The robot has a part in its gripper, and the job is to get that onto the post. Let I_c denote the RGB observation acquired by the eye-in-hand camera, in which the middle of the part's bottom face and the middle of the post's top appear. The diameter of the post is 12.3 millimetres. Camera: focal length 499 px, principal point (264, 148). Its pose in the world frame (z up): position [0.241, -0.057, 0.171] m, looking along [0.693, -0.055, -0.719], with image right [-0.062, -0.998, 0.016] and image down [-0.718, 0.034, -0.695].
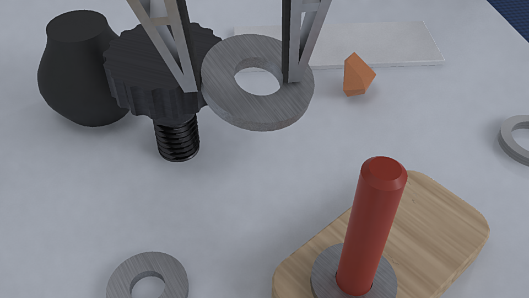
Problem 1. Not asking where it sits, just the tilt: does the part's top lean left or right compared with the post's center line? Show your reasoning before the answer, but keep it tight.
Leading end at (256, 85)
10 mm back along its center line: (262, 60)
If it were straight, that would be at (256, 54)
The difference has a component of 7.4 px right
At about 4.0 px/mm, that's 7.4 / 4.0 = 1.8 mm
Its top leans asin(1.8 / 10) = 10° that way, so its leading end points left
=> Right

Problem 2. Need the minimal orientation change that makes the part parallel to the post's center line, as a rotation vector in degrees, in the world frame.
[-8, 12, 0]

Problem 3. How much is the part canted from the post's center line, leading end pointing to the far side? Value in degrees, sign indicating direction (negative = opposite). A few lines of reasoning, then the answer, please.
If it were straight, the part would be seen about 51° from end-on
It's seen about 41° from end-on
Its top leans 51 - 41 = 10° to the near side, so its leading end points to the far side
=> 10

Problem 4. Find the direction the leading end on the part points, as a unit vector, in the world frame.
[0.20, 0.14, -0.97]

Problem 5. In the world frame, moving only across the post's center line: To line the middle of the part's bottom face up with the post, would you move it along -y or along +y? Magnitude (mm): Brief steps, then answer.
Move right ≈ 36.3 mm, along [-0.23, -0.97, 0.00]
Move to the far side ≈ -10.2 mm, along [0.97, -0.23, 0.00]
y: 36.3 × -0.97 + -10.2 × -0.23 = -32.9 mm
=> -y, 32.9 mm

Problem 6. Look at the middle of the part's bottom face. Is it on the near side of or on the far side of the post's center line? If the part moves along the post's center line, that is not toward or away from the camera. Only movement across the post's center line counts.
Far side
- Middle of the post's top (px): (385, 168)
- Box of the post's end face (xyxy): [369, 156, 401, 180]
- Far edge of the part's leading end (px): (267, 47)
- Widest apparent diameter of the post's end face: 33 px
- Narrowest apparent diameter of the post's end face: 23 px
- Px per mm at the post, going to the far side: 2.8
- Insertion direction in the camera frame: [-0.02, 0.70, 0.72]
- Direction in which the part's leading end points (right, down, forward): [-0.17, 0.53, 0.83]
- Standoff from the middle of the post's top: 13.9 mm
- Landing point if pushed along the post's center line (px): (256, 124)
